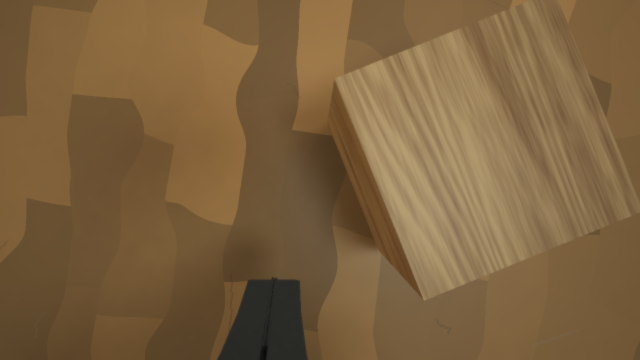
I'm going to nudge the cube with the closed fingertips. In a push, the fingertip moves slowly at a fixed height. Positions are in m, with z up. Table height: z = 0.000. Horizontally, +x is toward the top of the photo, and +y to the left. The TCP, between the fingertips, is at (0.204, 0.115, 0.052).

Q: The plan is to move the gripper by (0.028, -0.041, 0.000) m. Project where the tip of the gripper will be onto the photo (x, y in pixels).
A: (416, 190)

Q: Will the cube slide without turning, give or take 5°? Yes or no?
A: Yes

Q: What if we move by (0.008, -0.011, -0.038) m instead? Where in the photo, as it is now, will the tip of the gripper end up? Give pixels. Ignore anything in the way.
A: (314, 239)

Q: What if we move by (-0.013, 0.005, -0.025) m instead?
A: (269, 303)

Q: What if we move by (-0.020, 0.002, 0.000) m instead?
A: (269, 358)

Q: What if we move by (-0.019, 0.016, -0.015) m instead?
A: (233, 333)

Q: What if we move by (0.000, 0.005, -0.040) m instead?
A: (276, 257)

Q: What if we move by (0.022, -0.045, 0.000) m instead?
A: (432, 212)
